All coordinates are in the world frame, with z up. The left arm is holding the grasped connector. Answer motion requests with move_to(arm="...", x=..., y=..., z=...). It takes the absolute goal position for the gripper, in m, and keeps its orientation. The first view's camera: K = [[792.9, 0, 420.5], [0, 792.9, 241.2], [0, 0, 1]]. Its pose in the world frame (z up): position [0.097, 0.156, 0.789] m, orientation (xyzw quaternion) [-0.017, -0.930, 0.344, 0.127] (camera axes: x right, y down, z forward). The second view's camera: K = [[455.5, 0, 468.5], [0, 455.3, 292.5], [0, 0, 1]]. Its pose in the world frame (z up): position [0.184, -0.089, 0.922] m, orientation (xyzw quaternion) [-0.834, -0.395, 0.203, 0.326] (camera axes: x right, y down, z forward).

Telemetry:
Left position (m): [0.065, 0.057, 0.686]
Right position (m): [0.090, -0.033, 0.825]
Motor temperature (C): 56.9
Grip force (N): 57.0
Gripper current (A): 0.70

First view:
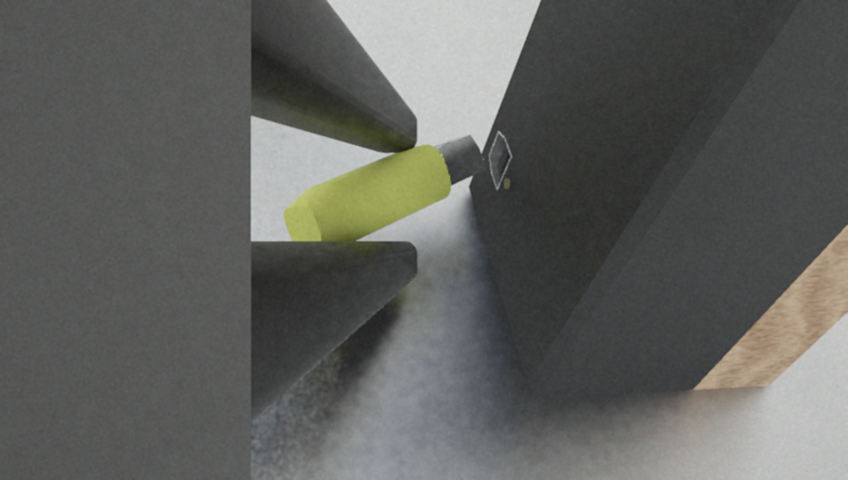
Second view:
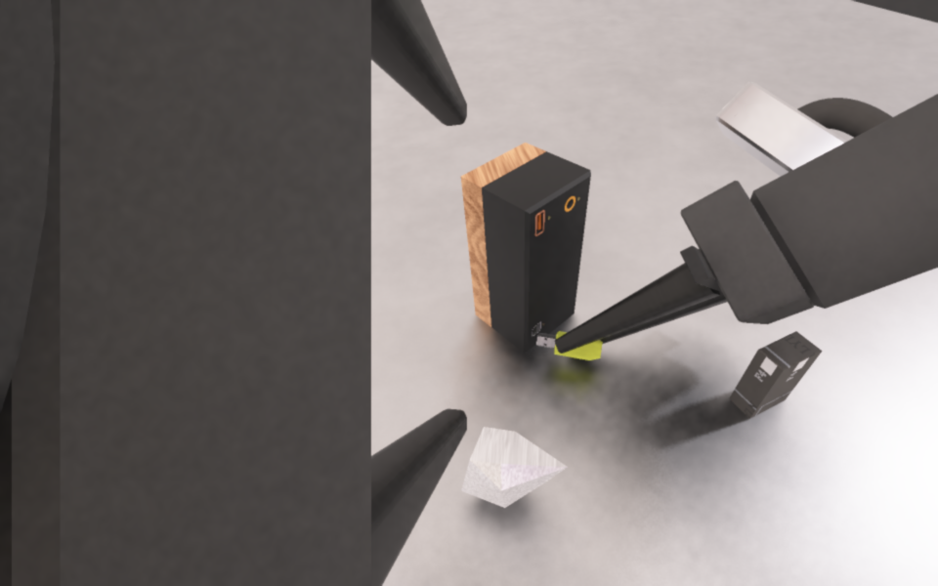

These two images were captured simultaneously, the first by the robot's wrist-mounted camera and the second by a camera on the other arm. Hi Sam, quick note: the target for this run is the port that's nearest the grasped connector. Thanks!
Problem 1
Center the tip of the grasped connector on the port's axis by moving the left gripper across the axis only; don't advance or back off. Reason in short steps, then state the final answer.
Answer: Now at [0.065, 0.057, 0.686]
Move by [0.000, 0.004, 0.003]
x: 0.065 + 0.000 = 0.065
y: 0.057 + 0.004 = 0.061
z: 0.686 + 0.003 = 0.689
Answer: move_to(arm="left", x=0.065, y=0.061, z=0.689)
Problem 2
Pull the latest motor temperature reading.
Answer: 56.9 C
